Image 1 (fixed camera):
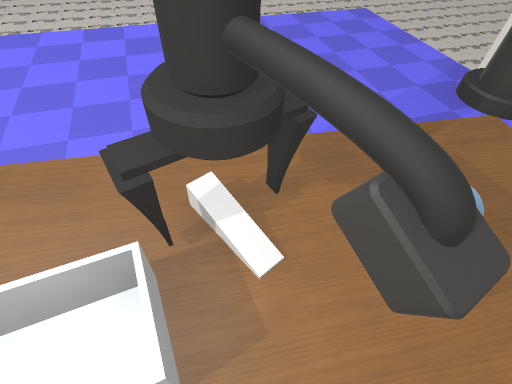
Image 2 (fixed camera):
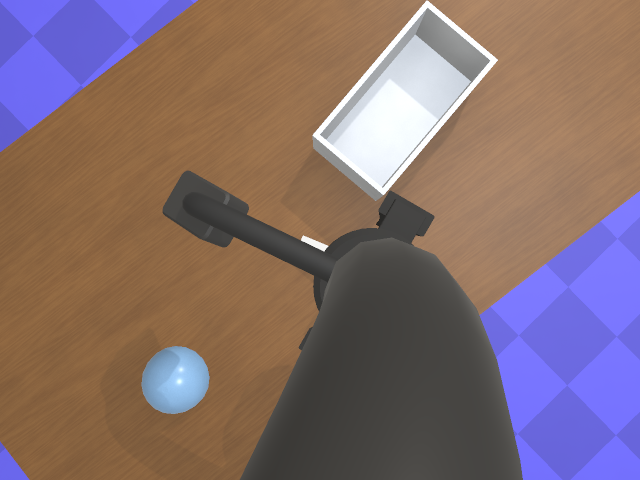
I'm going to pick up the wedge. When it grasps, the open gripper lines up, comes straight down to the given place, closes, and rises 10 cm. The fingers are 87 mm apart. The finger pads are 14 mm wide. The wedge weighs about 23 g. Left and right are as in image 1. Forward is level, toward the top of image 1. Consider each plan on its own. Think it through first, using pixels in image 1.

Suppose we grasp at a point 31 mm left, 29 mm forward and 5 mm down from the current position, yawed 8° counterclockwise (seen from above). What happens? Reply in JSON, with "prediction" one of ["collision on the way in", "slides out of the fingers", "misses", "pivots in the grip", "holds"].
Open fingertips: (141, 214) and (230, 163)
Their height above the table: 5 mm
Way in: clear.
Between the pads: nothing. They close 5 mm to the side of it.
Answer: {"prediction": "misses"}

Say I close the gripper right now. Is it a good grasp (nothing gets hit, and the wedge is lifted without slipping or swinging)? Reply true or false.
Open fingertips: (169, 238) and (270, 188)
Their height above the table: 10 mm
Way in: clear.
The fingers overlap it by 8 mm from their tips.
Width at the pads: 24 mm
Once gripped, the pads press on it about 5° from head-on.
Weight: about 23 g
Center of mass: (224, 214), 2 mm horizontally from the middle of where it's gripped
The pads can hold that.
Answer: true

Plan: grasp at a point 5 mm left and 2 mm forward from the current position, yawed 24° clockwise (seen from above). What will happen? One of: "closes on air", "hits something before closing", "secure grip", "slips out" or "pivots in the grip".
Open fingertips: (159, 216) and (274, 203)
Their height above the table: 10 mm
Way in: clear.
The fingers overlap it by 11 mm from their tips.
Width at the pads: 35 mm
Once gripped, the pads press on it head-on.
Weight: about 23 g
Center of mass: (224, 214), 6 mm horizontally from the middle of where it's gripped
The pads can hold that.
Answer: secure grip

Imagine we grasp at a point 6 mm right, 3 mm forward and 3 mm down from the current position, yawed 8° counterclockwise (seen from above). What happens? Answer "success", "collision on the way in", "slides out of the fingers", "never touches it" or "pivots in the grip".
Open fingertips: (183, 242) and (272, 184)
Their height above the table: 7 mm
Way in: clear.
The fingers overlap it by 11 mm from their tips.
Width at the pads: 23 mm
Once gripped, the pads press on it head-on.
Weight: about 23 g
Center of mass: (224, 214), 0 mm horizontally from the middle of where it's gripped
The pads can hold that.
Answer: success

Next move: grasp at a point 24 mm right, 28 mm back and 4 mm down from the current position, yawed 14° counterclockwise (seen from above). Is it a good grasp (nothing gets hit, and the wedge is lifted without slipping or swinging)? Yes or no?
Open fingertips: (209, 292) and (293, 212)
Their height above the table: 6 mm
Way in: clear.
The fingers overlap it by 3 mm from their tips.
Width at the pads: 24 mm
Once gripped, the pads press on it about 15° from head-on.
Weight: about 23 g
Center of mass: (224, 214), 35 mm horizontally from the middle of where it's gripped
The pads can hold that.
Answer: Yes
